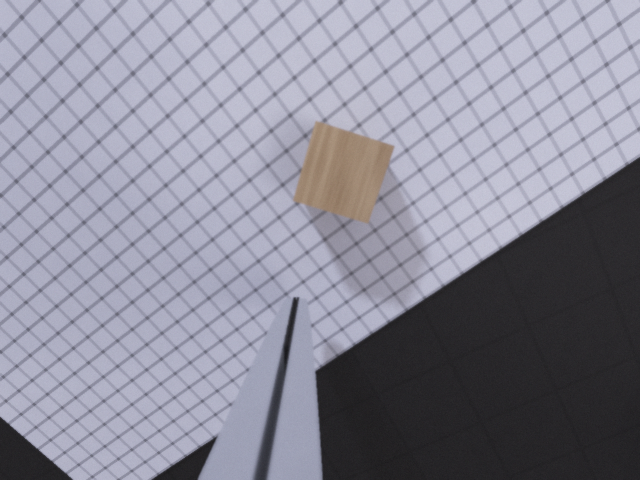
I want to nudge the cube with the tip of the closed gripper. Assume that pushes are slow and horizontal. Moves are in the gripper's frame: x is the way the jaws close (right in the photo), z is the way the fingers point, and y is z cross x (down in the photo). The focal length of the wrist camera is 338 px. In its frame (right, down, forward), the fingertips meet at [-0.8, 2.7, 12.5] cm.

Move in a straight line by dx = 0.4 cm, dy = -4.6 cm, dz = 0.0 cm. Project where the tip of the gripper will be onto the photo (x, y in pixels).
[305, 187]

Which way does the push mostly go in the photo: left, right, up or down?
up

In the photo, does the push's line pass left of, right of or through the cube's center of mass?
Left of it

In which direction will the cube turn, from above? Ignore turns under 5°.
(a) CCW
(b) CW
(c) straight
b

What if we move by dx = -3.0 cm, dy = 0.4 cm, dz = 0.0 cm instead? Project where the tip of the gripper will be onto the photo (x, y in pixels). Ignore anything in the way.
[215, 323]

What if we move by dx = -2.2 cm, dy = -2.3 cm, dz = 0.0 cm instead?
[232, 255]
